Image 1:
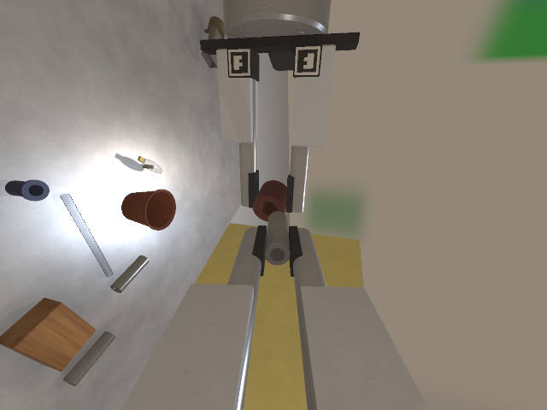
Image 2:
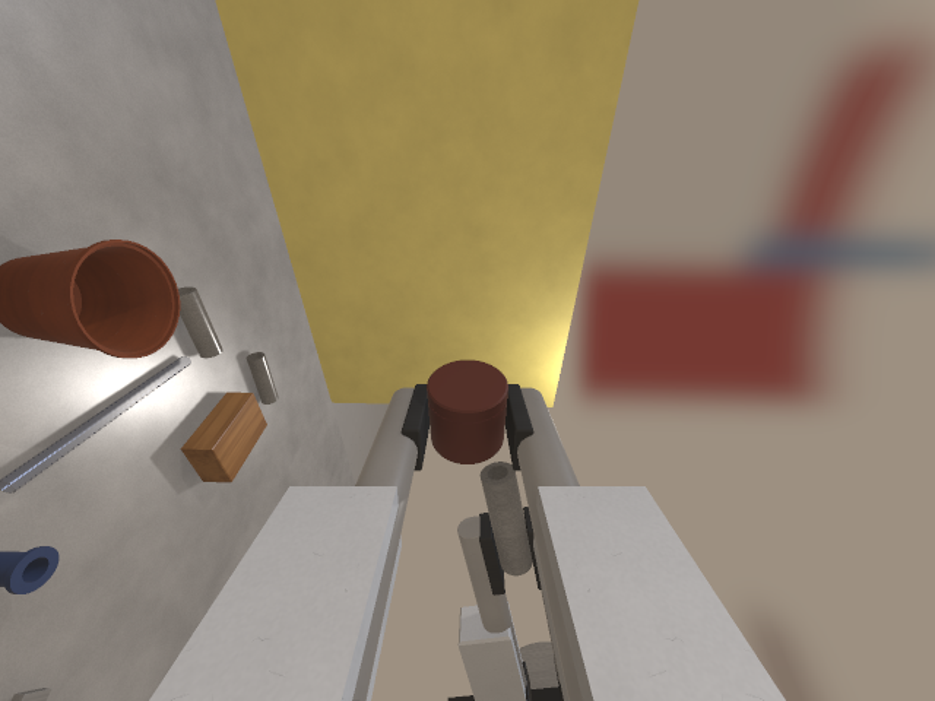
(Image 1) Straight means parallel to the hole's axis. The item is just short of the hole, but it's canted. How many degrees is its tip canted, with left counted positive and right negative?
+6°
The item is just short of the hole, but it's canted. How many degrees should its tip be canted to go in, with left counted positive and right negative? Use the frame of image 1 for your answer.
-6°
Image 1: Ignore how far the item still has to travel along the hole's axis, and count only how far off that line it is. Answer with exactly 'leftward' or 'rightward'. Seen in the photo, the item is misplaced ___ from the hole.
rightward
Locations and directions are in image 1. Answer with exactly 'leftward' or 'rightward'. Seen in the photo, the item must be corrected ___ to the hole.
leftward
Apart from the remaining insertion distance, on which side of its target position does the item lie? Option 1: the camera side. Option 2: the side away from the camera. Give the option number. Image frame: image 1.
1
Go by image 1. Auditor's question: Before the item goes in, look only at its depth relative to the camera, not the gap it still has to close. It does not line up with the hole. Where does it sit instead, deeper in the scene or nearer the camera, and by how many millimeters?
Nearer the camera, 7.9 mm
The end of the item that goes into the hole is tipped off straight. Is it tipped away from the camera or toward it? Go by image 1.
away
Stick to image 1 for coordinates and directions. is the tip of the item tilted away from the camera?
yes
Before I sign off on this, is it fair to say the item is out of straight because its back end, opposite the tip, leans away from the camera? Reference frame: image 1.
No
